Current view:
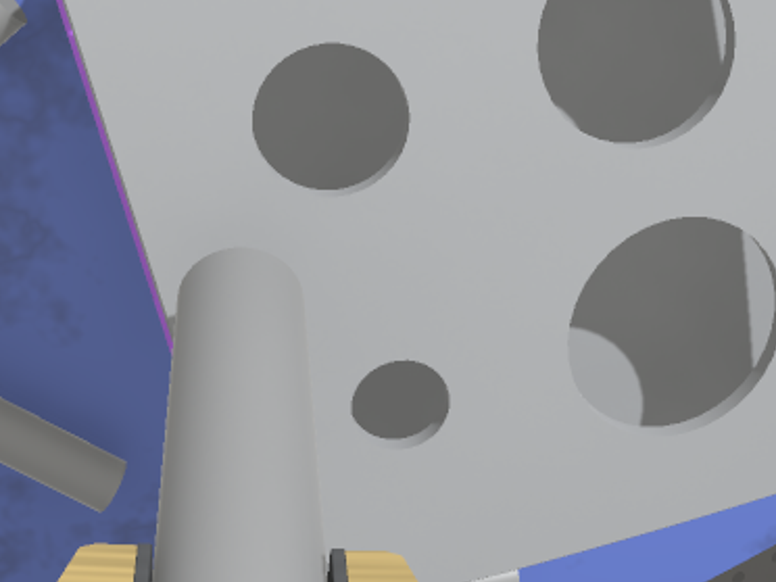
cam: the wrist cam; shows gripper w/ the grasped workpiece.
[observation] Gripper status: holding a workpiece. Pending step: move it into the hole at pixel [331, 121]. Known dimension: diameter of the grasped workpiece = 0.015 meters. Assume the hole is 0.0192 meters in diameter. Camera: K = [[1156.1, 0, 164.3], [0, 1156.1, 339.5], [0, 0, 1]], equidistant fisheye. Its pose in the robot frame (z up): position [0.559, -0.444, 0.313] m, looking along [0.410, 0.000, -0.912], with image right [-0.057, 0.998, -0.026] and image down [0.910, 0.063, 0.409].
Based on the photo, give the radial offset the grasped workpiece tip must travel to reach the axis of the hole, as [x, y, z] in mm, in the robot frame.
[-20.5, 9.7, 0.0]

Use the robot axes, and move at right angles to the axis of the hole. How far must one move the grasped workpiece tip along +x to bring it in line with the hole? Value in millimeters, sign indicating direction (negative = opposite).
-20.5

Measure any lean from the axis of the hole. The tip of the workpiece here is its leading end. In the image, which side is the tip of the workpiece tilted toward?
Right

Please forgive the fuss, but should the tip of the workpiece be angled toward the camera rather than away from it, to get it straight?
No

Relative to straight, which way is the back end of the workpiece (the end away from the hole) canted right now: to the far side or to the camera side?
Far side

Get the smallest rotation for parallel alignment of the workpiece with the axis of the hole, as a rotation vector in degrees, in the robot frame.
[-1, -9, 0]

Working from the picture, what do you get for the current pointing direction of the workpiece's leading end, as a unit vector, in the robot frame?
[-0.16, 0.02, -0.99]

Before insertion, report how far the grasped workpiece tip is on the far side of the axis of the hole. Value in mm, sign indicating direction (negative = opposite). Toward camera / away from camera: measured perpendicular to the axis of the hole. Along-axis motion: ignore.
16.5

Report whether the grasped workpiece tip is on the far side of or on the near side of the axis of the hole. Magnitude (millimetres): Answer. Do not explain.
far side, 16.5 mm
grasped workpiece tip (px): (240, 303)
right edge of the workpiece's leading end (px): (302, 291)
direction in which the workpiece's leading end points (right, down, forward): [0.05, -0.54, 0.84]
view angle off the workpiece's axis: 31°

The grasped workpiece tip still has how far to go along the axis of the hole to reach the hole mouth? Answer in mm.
Can't tell exactly when looking along the axis: probably 2 to 17 mm. A look from the side would settle it.
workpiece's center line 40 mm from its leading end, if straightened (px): (255, 478)
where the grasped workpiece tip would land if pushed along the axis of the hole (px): (237, 274)
